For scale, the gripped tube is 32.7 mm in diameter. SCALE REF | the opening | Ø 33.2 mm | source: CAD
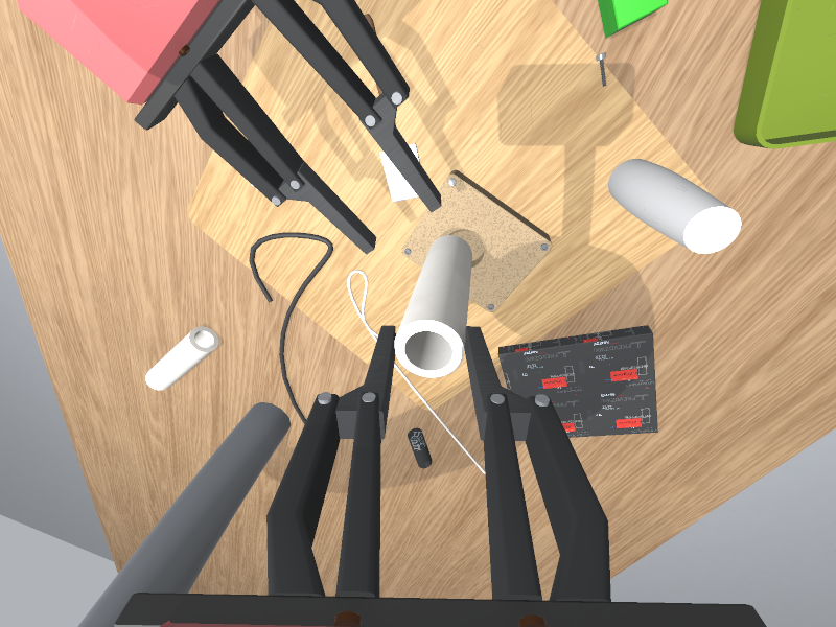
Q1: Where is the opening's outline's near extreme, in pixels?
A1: (470, 232)
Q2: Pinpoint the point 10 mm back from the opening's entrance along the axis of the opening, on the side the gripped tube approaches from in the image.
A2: (462, 255)
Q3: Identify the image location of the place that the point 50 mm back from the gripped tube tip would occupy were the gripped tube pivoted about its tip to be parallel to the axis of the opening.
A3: (439, 284)
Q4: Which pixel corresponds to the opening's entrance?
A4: (463, 251)
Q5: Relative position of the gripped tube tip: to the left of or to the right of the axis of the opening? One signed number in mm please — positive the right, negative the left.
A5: -8.7
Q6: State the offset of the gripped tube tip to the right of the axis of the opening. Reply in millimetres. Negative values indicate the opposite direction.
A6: -8.7
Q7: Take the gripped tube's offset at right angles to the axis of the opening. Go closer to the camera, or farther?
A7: Farther.
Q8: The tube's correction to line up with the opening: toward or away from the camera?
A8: Away
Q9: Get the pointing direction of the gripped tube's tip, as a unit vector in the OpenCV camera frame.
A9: [0.16, -0.49, 0.85]
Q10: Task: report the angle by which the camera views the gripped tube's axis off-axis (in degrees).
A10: 21°
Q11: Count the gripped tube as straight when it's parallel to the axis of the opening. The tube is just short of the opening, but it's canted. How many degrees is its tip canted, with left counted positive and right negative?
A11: +3°
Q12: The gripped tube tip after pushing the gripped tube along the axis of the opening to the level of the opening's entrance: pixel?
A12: (455, 243)
